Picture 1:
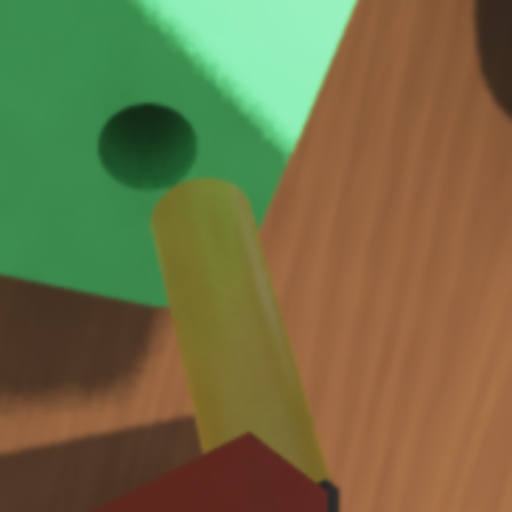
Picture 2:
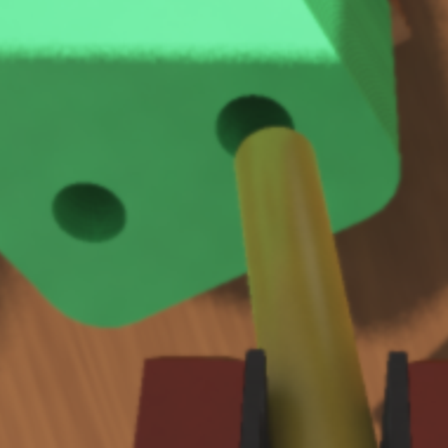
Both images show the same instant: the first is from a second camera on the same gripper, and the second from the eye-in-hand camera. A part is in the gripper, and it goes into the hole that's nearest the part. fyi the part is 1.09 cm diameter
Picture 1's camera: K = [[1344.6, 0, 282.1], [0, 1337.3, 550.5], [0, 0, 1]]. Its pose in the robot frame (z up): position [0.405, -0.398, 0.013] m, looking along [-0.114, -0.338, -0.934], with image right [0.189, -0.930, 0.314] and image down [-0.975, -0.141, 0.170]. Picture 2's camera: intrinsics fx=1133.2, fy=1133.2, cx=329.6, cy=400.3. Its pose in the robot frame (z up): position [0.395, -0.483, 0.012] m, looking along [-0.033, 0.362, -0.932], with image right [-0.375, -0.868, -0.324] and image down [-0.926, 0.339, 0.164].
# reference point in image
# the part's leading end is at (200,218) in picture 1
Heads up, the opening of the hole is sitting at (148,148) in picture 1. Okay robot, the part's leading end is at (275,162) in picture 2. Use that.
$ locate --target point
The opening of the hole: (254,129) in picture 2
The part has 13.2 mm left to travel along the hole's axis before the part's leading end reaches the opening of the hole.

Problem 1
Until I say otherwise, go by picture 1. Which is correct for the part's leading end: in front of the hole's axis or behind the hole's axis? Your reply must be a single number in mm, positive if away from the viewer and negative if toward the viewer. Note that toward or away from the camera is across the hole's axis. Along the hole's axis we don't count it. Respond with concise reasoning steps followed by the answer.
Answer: Picture 1: leading end at (200,218), hole at (148,148)
Picture 2: leading end at (275,162), hole at (254,129)
Let g be the gap along the axis, d the offset away from picture 1's camera, and s the offset to the right in picture 1
s ≈ 4.9 mm
In picture 1 it looks 7.6 mm out along the axis: 0.54 g + 0.84 d - 0.02 s = 7.6
In picture 2 it looks 3.1 mm across the axis (right is positive): 0.86 d + 0.5 s = 3.1
Solving: g = 13.1 mm, d = 0.8 mm
Answer: 0.8
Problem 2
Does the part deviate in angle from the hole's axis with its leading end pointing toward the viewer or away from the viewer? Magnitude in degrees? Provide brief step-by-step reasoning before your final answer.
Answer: Leading end at (200,218)
20 mm back along its center line: (236,353)
If it were straight, that would be at (217,340)
The difference has a component of 16.1 px away from the viewer
At about 7.73 px/mm, that's 16.1 / 7.73 = 2.1 mm
Its rear end leans asin(2.1 / 20) = 6° that way, so its leading end points toward the viewer
Answer: 6 deg toward
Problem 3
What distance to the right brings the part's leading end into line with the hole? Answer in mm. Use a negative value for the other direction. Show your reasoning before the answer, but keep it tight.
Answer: Leading end at (200,218), hole at (148,148)
Gap along the axis ≈ 13.2 mm
Pushed straight in, it lands at (191,149)
Its miss has a component of 43.1 px to the right
Scale that way ≈ 8.85 px/mm
Offset = 43.1 / 8.85 = 4.9 mm
Answer: -4.9
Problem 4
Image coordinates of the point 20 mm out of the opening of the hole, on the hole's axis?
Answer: (158,256)
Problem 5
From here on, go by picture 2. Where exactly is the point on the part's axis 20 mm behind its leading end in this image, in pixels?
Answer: (291,256)
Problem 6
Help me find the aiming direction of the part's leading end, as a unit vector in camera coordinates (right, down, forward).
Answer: [-0.13, -0.71, 0.69]
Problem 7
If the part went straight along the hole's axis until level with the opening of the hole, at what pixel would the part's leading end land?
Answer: (279,109)
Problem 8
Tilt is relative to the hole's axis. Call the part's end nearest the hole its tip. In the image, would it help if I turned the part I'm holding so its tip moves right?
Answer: Yes
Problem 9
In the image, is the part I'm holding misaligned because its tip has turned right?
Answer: No
